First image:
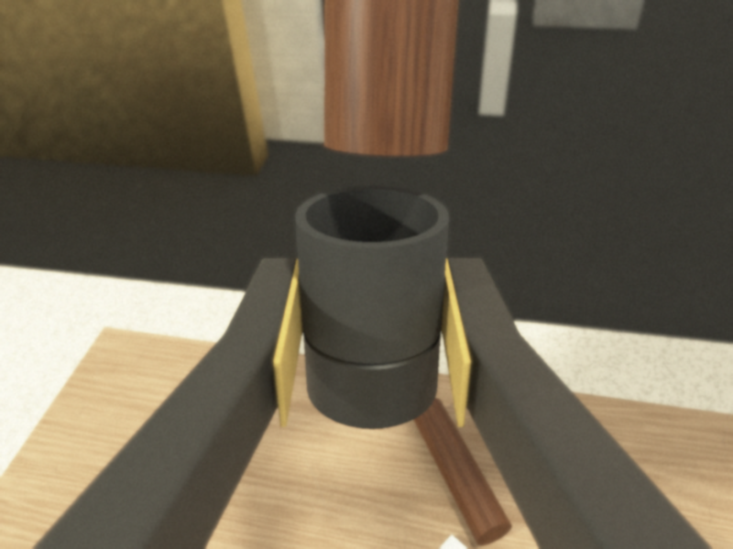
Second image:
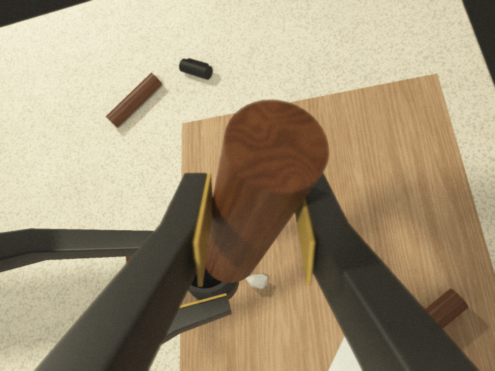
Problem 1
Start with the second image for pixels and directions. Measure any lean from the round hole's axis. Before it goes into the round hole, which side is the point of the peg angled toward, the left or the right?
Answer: It's angled toward the left.
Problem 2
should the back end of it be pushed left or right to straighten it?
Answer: left
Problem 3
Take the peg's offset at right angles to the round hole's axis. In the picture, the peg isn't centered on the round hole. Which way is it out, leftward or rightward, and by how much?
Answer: Rightward, 10 mm
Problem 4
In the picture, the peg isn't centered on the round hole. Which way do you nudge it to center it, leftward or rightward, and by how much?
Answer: Leftward, 10 mm
